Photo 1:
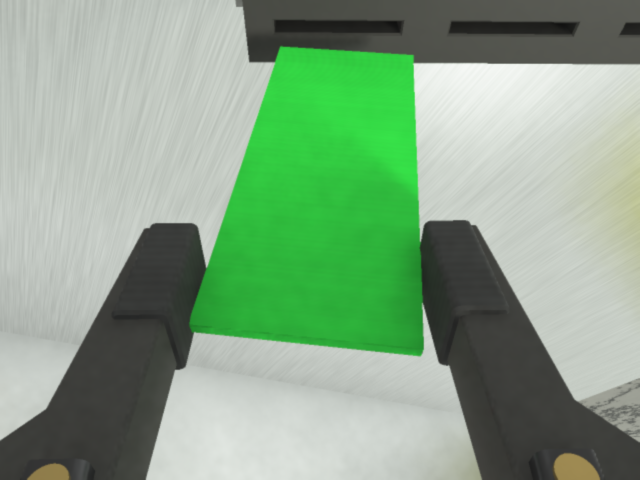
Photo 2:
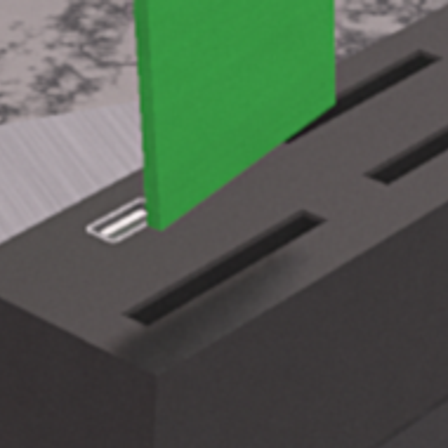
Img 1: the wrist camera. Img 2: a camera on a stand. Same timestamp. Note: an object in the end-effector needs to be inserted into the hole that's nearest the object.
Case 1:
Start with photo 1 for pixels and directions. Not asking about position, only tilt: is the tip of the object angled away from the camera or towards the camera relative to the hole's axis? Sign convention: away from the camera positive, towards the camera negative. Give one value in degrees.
1
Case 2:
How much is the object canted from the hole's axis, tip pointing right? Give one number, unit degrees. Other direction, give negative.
7
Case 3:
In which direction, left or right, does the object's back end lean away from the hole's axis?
left
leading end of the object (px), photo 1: (346, 54)
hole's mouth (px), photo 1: (337, 27)
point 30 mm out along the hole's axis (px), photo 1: (342, 77)
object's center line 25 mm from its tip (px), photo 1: (339, 101)
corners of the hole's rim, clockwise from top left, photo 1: (273, 20), (402, 21), (400, 34), (274, 33)
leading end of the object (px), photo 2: (242, 164)
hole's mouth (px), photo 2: (227, 265)
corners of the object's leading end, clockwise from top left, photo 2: (146, 226), (320, 99), (334, 104), (160, 232)
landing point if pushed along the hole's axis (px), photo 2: (235, 261)
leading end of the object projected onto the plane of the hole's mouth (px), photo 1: (343, 28)
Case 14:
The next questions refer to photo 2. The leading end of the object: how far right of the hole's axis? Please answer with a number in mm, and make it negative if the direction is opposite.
1
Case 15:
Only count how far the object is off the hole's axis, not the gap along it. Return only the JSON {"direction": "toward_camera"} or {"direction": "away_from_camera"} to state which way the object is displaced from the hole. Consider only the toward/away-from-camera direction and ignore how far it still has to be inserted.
{"direction": "away_from_camera"}
